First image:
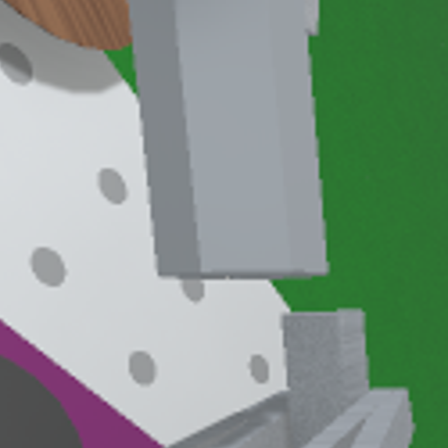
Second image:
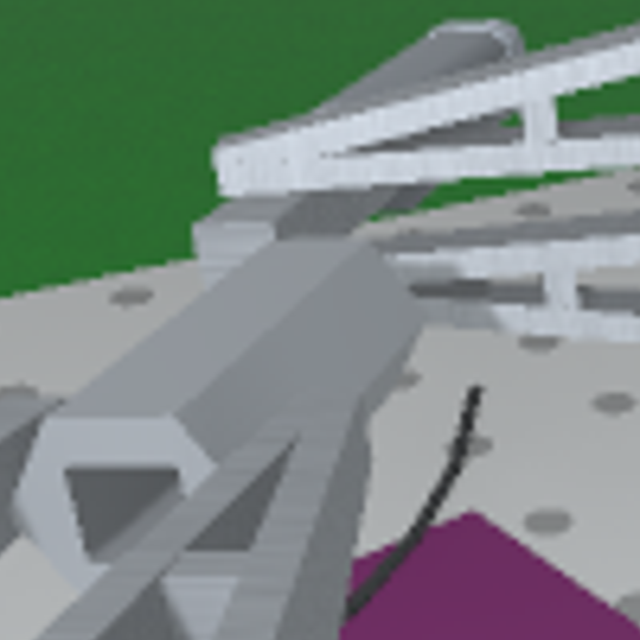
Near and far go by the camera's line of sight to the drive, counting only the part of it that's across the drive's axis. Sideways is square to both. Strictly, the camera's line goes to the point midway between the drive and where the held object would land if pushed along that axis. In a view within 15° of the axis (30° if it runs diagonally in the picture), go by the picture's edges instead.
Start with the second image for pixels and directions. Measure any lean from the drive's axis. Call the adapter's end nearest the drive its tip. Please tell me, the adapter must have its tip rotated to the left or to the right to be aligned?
To the left.
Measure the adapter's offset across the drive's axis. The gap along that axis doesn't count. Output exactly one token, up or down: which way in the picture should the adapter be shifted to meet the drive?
up
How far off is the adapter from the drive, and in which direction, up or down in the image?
3.5 mm down
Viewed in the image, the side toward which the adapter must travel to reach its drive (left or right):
Left
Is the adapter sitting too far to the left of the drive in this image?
No
